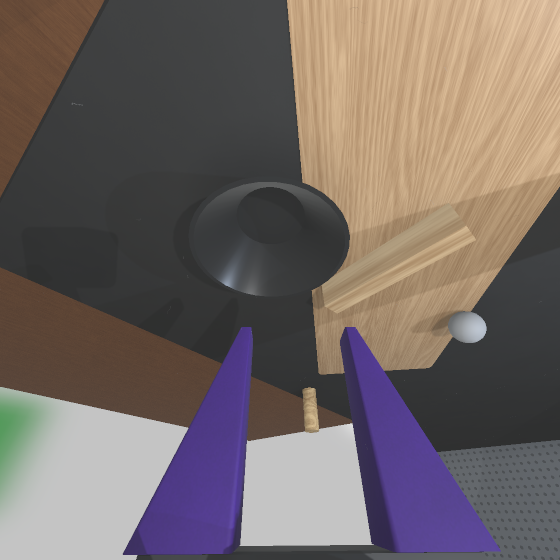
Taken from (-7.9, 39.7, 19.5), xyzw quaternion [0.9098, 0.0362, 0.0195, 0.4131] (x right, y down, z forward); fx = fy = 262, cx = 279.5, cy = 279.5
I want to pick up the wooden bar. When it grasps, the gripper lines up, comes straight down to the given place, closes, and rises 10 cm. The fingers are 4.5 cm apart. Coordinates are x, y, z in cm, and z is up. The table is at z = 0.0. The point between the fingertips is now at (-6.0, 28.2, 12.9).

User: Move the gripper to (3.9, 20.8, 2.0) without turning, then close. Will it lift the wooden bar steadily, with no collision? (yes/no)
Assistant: no
